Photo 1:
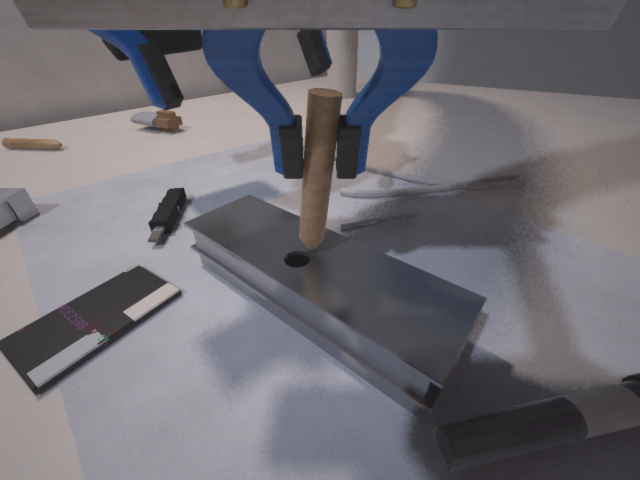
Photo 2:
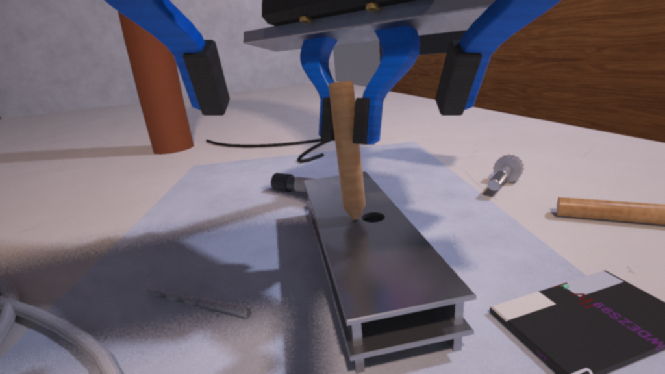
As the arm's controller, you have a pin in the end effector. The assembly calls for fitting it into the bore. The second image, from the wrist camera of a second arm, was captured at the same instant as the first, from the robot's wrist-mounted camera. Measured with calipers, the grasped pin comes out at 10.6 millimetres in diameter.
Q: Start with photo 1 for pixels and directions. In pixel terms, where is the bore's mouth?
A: (297,258)
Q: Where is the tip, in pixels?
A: (310,247)
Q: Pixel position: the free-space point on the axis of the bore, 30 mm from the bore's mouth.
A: (293,192)
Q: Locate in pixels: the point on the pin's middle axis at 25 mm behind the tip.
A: (315,197)
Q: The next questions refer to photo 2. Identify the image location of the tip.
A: (355,218)
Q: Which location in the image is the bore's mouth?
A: (373,217)
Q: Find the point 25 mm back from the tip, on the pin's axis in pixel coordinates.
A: (349,166)
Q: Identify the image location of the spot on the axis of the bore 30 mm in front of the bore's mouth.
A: (369,156)
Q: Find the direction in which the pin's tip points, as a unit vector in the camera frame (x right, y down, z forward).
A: [0.12, 0.96, 0.25]
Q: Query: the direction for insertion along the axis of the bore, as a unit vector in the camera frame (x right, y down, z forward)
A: [0.09, 0.93, 0.36]
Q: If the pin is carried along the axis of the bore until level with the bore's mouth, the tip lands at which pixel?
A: (355,220)
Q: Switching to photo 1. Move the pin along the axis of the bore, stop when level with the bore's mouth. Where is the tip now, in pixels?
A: (310,249)
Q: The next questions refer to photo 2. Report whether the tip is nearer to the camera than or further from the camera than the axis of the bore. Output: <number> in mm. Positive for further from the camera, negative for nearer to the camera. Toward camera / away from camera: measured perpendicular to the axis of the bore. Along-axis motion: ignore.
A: -2.0
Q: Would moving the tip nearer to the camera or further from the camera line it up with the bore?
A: Further
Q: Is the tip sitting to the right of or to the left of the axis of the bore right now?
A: Left
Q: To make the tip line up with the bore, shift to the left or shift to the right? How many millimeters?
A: 8.3 mm right
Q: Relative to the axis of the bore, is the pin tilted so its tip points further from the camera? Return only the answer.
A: No
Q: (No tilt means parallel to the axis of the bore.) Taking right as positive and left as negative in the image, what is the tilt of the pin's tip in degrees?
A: 2.0°
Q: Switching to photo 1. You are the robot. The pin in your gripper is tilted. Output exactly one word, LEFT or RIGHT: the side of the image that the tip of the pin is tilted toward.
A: LEFT
